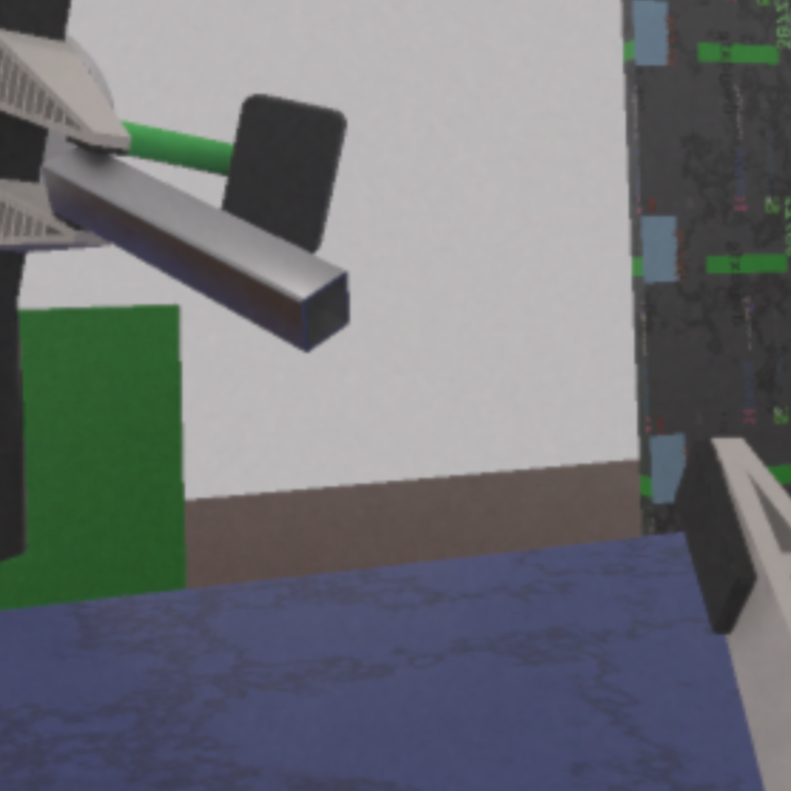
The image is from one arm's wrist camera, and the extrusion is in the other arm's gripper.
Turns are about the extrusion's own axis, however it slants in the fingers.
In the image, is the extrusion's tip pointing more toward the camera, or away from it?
toward
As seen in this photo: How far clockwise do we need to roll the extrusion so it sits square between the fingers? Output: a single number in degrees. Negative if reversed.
28
